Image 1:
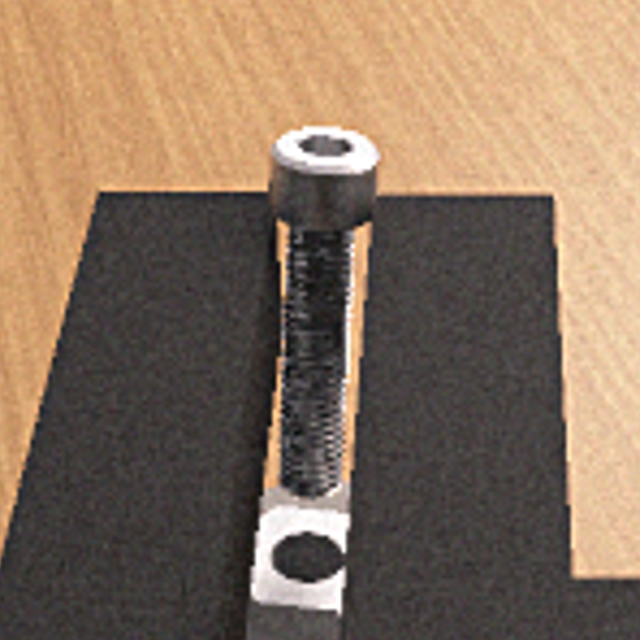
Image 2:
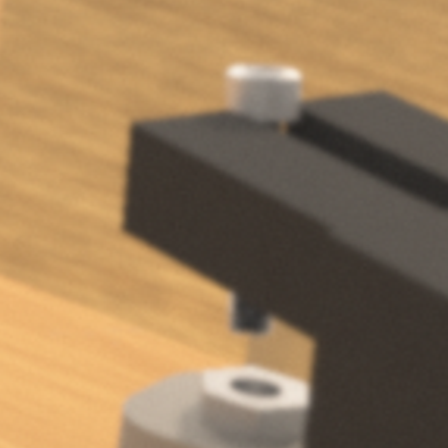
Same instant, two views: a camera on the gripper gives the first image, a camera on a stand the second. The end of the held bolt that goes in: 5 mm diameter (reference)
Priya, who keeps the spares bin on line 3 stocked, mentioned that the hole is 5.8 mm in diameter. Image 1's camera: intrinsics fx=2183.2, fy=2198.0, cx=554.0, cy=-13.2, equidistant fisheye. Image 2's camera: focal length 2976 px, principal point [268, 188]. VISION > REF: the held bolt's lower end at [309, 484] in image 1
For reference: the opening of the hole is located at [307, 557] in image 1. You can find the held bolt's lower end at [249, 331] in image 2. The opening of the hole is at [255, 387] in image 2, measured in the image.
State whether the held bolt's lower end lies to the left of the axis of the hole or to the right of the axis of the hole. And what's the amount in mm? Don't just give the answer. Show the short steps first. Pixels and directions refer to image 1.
Bottom at [309, 484], hole at [307, 557]
Gap along the axis ≈ 5.4 mm
Pushed straight in, it lands at [308, 536]
Its miss has a component of 0.3 px to the right
Scale that way ≈ 13.04 px/mm
Offset = 0.3 / 13.04 = 0.0 mm
Final answer: 0.0 mm
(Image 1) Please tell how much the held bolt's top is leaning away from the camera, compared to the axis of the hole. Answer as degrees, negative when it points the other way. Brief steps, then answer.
If it were straight, the held bolt would be seen about 49° from end-on
It's seen about 59° from end-on
Its top leans 59 - 49 = 10° further from the camera, so its bottom points nearer to the camera
Final answer: 10
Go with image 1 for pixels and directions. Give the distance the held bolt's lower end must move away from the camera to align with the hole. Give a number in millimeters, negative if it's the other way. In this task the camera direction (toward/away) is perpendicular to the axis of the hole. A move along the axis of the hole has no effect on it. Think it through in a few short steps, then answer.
Image 1: bottom at [309, 484], hole at [307, 557]
Image 2: bottom at [249, 331], hole at [255, 387]
Let g be the gap along the axis, d the offset away from image 1's camera, and s the offset to the right in image 1
s ≈ 0.0 mm
In image 1 it looks 5.5 mm out along the axis: 0.74 g + 0.68 d = 5.5
In image 2 it looks -1.6 mm across the axis (right is positive): -0.68 d + 0.74 s = -1.6
Solving: g = 5.3 mm, d = 2.4 mm
Final answer: -2.4
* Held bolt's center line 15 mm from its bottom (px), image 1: [317, 306]
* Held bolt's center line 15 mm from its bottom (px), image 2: [257, 190]
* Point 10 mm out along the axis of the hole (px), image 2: [270, 297]
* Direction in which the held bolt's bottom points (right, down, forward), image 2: [-0.05, 0.99, 0.15]
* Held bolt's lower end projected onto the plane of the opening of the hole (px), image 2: [242, 379]
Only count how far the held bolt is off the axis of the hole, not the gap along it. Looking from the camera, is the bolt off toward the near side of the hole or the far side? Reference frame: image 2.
Far side
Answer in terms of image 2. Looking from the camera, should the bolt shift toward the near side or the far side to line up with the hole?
Near side
